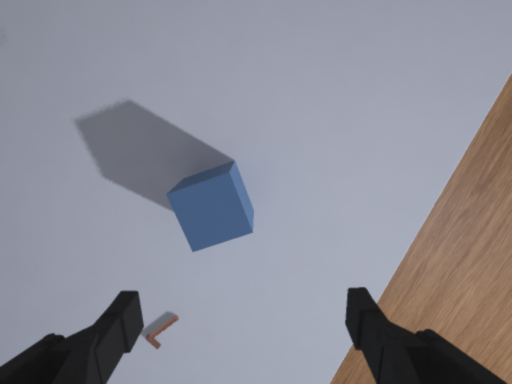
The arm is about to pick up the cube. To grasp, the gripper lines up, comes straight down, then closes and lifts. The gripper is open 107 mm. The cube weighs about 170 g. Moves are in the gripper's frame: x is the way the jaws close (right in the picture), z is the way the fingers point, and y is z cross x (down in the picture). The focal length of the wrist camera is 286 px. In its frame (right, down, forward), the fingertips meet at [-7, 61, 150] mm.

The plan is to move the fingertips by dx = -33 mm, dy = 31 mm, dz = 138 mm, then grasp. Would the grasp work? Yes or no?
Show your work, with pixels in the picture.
Open fingertips: [166, 244] and [271, 242]
Their height above the table: 20 mm
Way in: clear.
The fingers overlap it by 37 mm from their tips.
They only catch its edge, so the first finger pushes it aside.
Answer: No

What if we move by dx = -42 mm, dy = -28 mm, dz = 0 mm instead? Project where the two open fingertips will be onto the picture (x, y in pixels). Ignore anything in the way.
[50, 262] and [264, 259]

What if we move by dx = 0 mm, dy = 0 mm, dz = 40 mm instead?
[165, 268] and [328, 265]

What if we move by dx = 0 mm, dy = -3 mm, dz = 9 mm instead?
[147, 293] and [341, 290]

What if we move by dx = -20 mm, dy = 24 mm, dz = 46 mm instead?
[143, 293] and [295, 291]

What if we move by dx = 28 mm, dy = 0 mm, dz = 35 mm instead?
[206, 272] and [374, 269]

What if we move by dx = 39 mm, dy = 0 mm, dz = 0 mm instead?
[215, 308] and [421, 305]

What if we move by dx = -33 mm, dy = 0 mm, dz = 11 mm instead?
[91, 297] and [281, 294]

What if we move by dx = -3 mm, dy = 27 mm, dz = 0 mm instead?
[143, 350] and [337, 347]
